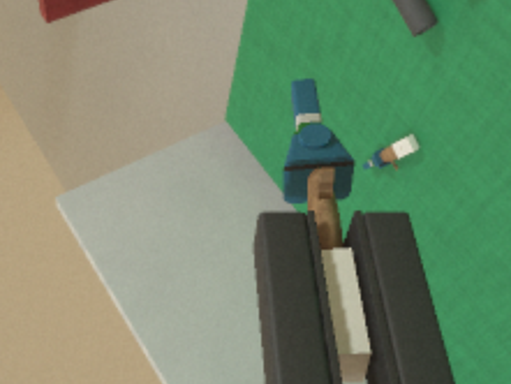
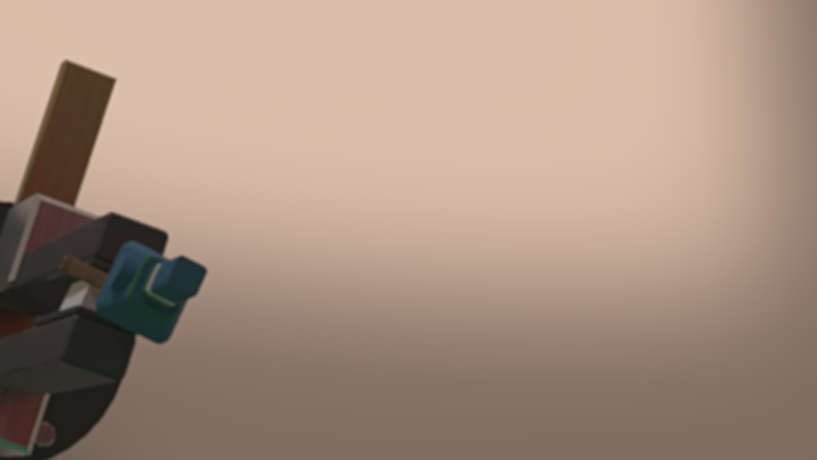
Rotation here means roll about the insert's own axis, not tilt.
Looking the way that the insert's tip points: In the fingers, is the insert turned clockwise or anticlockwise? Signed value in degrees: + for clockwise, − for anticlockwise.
-7
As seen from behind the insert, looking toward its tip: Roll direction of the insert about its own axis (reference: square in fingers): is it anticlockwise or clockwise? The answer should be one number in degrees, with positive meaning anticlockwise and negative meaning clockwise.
7
